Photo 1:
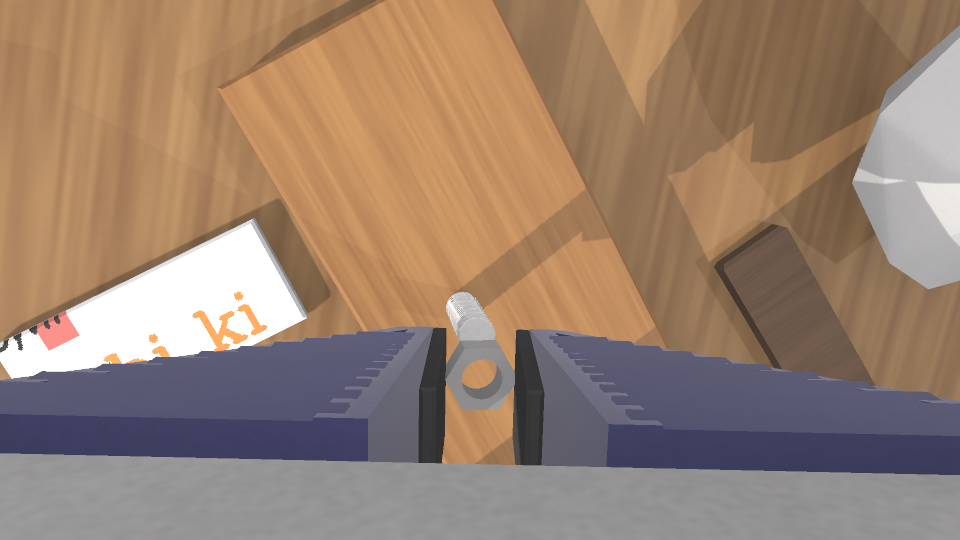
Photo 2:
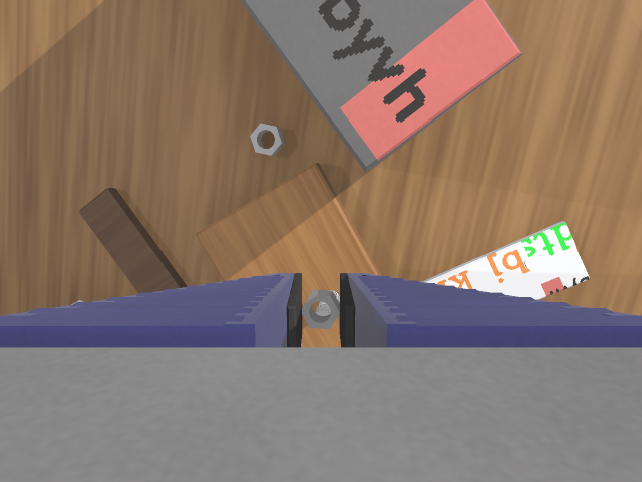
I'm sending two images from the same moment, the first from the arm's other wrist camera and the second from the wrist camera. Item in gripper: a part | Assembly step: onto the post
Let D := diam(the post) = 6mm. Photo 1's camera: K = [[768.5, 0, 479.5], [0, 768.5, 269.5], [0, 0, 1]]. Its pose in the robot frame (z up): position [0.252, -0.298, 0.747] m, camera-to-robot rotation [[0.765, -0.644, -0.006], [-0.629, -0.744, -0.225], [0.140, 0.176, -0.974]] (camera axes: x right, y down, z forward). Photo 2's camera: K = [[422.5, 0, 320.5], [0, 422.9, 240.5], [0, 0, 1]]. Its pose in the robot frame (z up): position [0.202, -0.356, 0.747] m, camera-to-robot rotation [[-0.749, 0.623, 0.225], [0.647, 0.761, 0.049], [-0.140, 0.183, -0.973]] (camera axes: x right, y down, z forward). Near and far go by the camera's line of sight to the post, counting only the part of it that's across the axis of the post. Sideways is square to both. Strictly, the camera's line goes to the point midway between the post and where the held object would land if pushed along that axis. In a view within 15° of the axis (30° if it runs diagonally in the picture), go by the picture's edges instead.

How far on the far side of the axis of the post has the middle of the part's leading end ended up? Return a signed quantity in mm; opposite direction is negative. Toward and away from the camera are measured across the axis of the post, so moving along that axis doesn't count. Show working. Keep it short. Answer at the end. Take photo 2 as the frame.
Photo 2: leading end at (322, 306), post at (323, 320)
Photo 1: leading end at (477, 369), post at (477, 335)
Let g be the gap along the axis, d the offset away from photo 2's camera, and s the offset to the right in photo 2
s ≈ -1.6 mm
In photo 2 it looks -3.6 mm out along the axis: 0.38 g + 0.92 d + 0.02 s = -3.6
In photo 1 it looks 4.7 mm out along the axis: 0.29 g - 0.64 d - 0.71 s = 4.7
Solving: g = 2.0 mm, d = -4.7 mm
Answer: -4.7
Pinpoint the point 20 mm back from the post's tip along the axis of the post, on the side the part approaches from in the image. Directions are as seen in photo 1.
(497, 374)
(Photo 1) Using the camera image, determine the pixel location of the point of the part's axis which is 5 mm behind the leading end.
(481, 379)
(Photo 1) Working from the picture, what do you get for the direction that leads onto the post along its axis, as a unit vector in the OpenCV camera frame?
[-0.14, -0.18, 0.97]
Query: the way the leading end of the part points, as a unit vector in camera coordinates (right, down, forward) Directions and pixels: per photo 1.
[-0.15, -0.17, 0.97]
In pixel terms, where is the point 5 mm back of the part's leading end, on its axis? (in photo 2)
(320, 312)
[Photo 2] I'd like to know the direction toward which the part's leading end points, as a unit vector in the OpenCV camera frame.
[0.15, -0.19, 0.97]
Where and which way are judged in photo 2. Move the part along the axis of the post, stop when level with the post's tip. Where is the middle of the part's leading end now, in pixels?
(323, 303)
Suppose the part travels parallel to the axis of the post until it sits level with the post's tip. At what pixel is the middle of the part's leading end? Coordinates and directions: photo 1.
(475, 365)
